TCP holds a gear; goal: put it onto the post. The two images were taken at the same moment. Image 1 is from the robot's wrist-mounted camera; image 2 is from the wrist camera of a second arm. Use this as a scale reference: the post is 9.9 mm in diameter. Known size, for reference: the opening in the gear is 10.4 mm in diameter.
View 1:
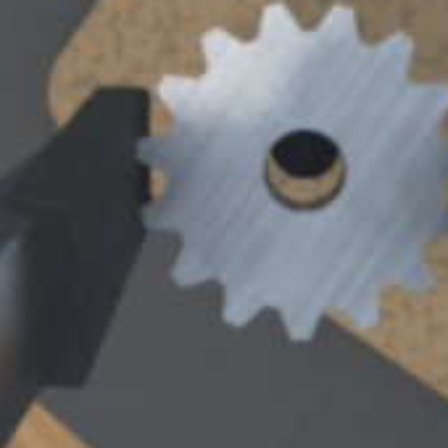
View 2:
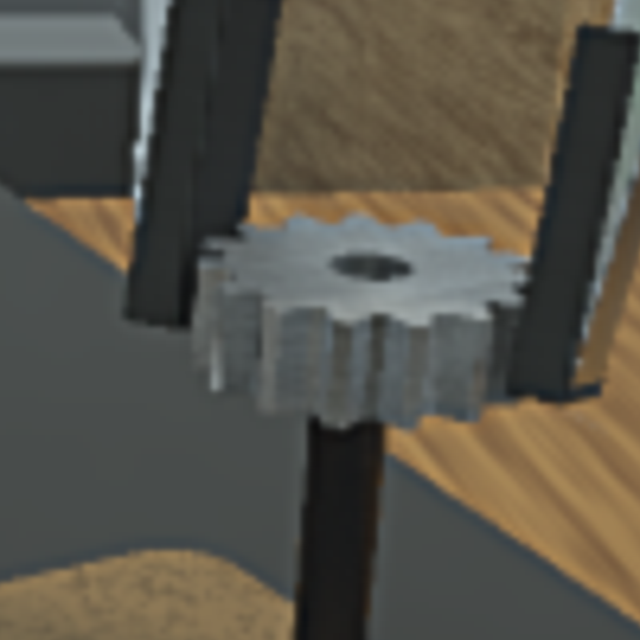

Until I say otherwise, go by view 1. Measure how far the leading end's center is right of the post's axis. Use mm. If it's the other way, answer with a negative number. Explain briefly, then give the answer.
Leading end at (304,163), post at (305,143)
Gap along the axis ≈ 0.4 mm
Pushed straight on, it lands at (304,163)
Its miss has a component of 0.3 px left
Scale that way ≈ 7.29 px/mm
Offset = 0.3 / 7.29 = 0.0 mm
Answer: 0.0
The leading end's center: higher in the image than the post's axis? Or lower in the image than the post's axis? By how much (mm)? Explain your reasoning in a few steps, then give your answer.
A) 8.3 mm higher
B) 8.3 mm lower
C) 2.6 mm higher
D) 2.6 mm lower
Leading end at (304,163), post at (305,143)
Gap along the axis ≈ 0.4 mm
Pushed straight on, it lands at (304,163)
Its miss has a component of 19.3 px down in the image
Scale that way ≈ 7.29 px/mm
Offset = 19.3 / 7.29 = 2.6 mm
Answer: D
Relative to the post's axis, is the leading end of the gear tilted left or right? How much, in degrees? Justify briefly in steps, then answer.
Leading end at (304,163)
10 mm back along its center line: (304,169)
If it were straight, that would be at (305,169)
The difference has a component of 0.8 px left
At about 7.9 px/mm, that's 0.8 / 7.9 = 0.1 mm
Its back end leans asin(0.1 / 10) = 1° that way, so its leading end points right
Answer: 1° right
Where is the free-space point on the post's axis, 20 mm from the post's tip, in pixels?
(306,153)
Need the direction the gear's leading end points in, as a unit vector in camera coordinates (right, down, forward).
[0.00, 0.01, 1.00]
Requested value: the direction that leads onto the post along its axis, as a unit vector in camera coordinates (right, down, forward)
[-0.01, 0.01, 1.00]
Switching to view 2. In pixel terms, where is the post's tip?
(352,376)
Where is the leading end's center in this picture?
(360,366)
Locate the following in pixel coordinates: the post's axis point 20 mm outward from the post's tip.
(367,212)
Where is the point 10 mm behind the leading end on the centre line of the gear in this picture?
(368,287)
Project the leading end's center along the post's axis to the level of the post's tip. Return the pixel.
(360,369)
